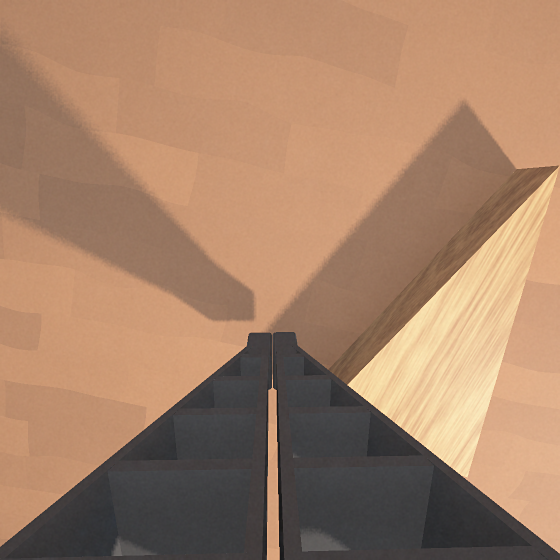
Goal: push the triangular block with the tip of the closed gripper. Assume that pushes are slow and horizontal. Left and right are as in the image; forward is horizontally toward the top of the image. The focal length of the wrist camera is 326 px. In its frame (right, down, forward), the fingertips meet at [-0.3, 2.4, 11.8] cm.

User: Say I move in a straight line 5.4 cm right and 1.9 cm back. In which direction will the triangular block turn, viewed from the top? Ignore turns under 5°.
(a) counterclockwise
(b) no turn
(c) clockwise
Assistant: a
